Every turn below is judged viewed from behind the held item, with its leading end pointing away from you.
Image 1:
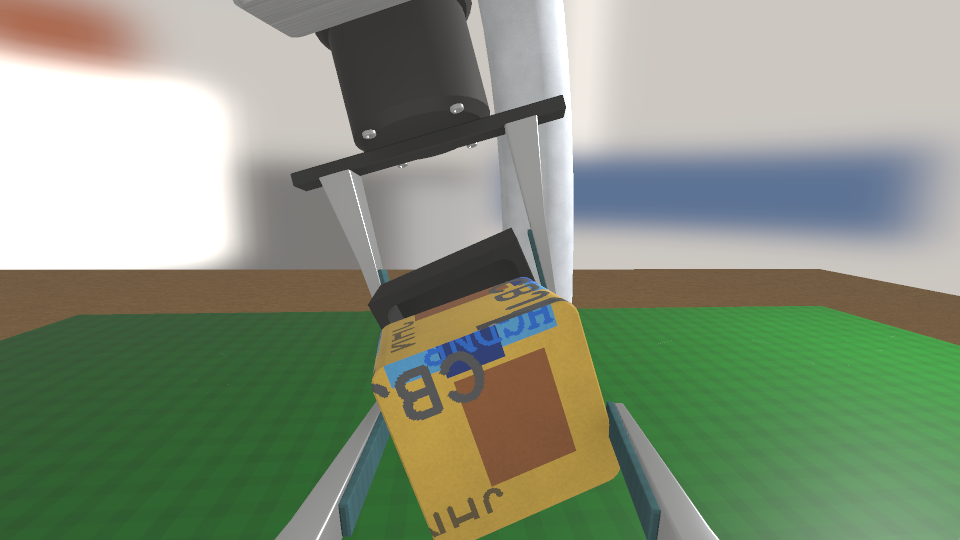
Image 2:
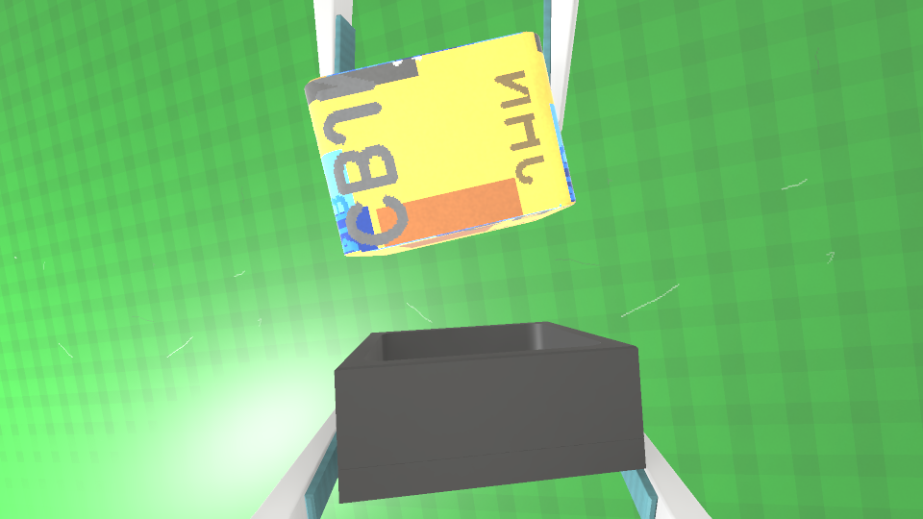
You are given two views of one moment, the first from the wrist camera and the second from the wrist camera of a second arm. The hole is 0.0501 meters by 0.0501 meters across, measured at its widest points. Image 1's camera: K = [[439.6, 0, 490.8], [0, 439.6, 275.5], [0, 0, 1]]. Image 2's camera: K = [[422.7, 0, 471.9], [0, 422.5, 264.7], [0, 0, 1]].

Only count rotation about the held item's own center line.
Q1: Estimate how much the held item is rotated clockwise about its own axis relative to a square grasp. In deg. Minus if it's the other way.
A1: -18
